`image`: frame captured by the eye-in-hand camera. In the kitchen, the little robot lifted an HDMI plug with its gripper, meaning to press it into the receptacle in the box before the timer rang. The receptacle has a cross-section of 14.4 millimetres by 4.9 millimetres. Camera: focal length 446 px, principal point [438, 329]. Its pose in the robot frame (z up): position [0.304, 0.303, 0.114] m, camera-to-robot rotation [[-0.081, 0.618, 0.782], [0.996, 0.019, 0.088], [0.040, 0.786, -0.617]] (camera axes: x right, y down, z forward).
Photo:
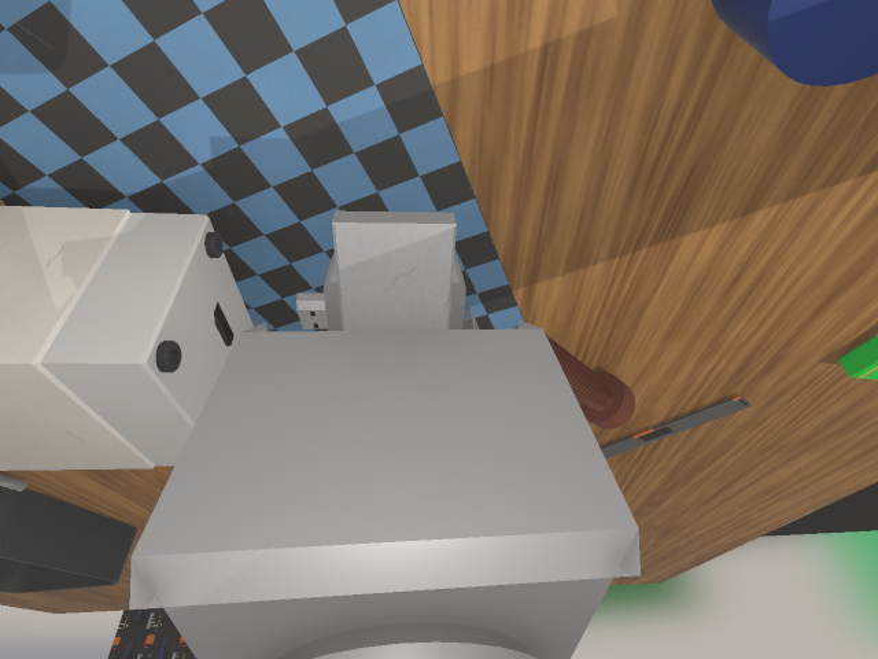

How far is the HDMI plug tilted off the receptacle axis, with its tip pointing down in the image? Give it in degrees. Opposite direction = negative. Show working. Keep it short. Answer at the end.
Tip at [300, 313]
10 mm back along its center line: [334, 313]
If it were straight, that would be at [334, 314]
The difference has a component of 0.7 px up in the image
At about 3.38 px/mm, that's 0.7 / 3.38 = 0.2 mm
Its rear end leans asin(0.2 / 10) = 1° that way, so its tip points down in the image
Answer: 1
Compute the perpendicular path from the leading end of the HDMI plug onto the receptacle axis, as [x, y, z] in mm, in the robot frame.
[0.5, 0.0, 5.1]
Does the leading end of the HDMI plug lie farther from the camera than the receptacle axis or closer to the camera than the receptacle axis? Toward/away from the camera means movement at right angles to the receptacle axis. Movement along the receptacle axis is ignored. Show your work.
Tip at [300, 313], receptacle at [223, 327]
Gap along the axis ≈ 20.7 mm
Pushed straight in, it lands at [227, 312]
Its miss has a component of 3.9 px farther from the camera
Scale that way ≈ 1.38 px/mm
Offset = 3.9 / 1.38 = 2.8 mm
Answer: farther
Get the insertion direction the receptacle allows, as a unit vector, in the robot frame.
[0.01, -1.00, 0.00]
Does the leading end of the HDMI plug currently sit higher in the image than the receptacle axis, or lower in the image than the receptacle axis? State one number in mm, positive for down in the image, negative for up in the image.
-4.2
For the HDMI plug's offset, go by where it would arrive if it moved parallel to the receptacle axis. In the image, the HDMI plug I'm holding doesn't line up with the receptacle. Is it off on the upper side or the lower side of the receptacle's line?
upper
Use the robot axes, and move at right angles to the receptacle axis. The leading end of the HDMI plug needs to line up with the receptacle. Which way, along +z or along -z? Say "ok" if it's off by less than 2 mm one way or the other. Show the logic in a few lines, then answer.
Move down in the image ≈ 4.2 mm, along [0.63, 0.01, 0.78]
Move farther from the camera ≈ -2.8 mm, along [0.78, 0.01, -0.63]
z: 4.2 × 0.78 + -2.8 × -0.63 = 5.0 mm
Answer: +z
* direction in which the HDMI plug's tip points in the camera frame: [-1.00, 0.01, -0.10]
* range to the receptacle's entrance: 14.1 cm
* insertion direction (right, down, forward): [-1.00, -0.01, -0.08]
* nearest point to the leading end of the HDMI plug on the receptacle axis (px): [297, 328]
